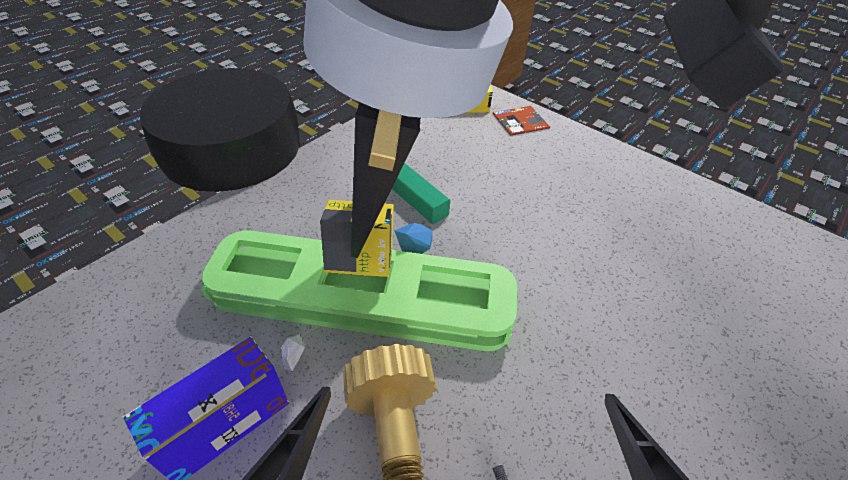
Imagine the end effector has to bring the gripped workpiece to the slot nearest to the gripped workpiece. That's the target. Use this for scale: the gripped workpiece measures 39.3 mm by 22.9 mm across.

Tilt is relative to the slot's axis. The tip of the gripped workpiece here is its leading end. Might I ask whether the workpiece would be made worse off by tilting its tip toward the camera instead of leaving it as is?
Yes
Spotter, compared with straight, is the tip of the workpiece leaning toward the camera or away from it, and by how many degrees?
Toward the camera, 11°
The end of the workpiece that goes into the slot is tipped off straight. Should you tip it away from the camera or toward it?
away
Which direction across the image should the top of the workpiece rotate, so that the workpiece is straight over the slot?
Left
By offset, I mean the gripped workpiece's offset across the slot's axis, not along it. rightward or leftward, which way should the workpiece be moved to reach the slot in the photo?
leftward
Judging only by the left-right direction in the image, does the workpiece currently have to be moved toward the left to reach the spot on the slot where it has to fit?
Yes
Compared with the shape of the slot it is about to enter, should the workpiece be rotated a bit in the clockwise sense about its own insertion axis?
Yes
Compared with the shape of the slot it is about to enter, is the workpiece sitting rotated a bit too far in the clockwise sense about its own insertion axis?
No
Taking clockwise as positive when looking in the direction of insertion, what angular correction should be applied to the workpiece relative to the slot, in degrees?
6°
